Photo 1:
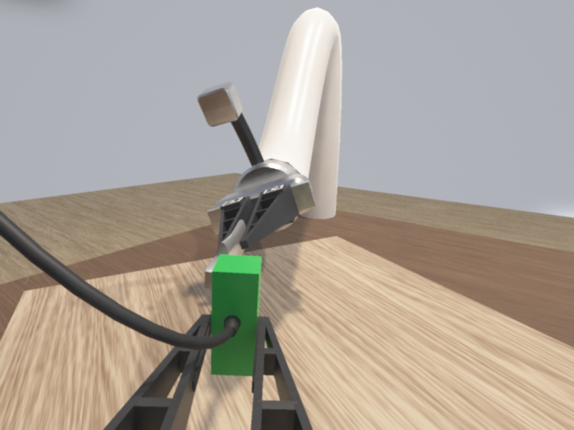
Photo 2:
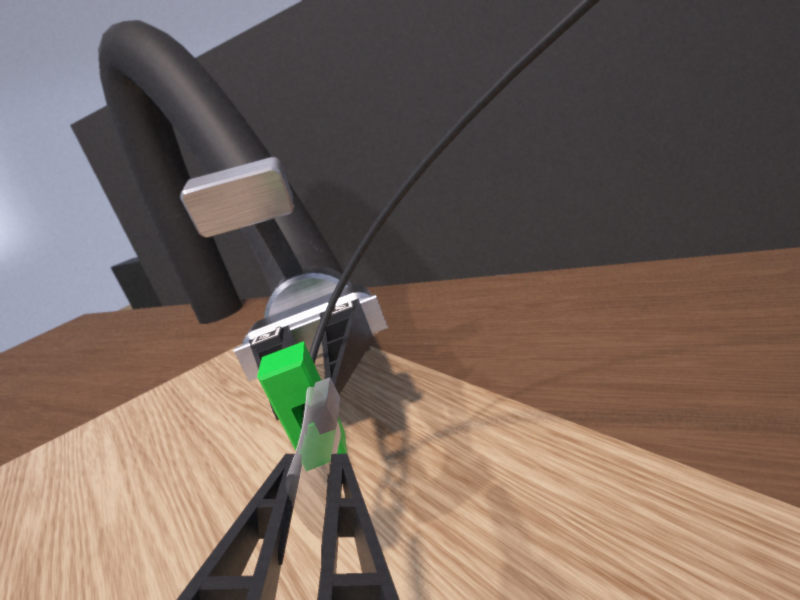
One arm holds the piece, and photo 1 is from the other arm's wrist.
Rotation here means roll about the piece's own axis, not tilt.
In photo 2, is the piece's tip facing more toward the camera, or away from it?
Away
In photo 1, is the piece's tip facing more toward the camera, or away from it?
Toward
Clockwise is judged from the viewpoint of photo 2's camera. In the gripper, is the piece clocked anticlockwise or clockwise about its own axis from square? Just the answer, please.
Anticlockwise
